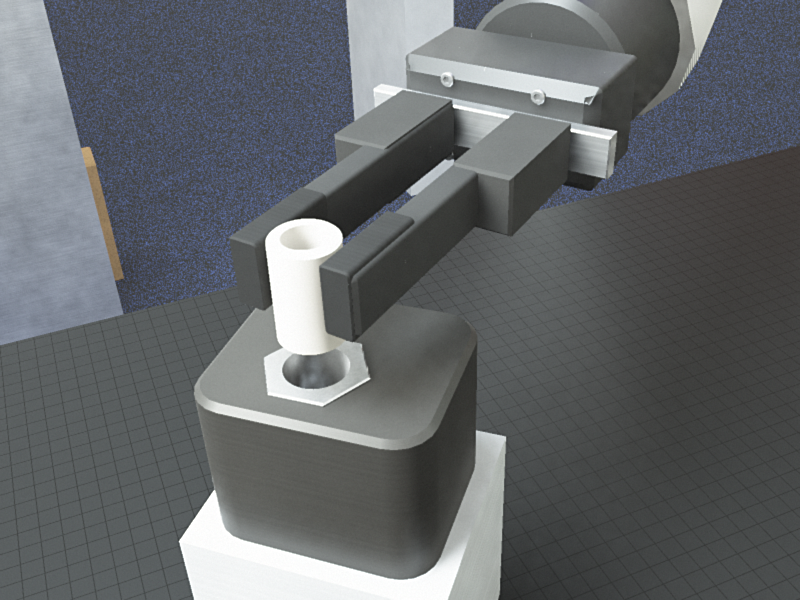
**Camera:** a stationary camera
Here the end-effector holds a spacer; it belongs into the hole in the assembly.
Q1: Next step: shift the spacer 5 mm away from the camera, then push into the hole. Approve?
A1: Yes. It's already straight, so go ahead.
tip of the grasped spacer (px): (313, 332)
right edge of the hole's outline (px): (349, 363)
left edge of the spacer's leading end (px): (277, 336)
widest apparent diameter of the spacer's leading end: 71 px
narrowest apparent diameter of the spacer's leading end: 42 px
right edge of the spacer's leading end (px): (348, 328)
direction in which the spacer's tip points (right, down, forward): [0.02, 0.82, 0.58]
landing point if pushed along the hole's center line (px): (318, 378)
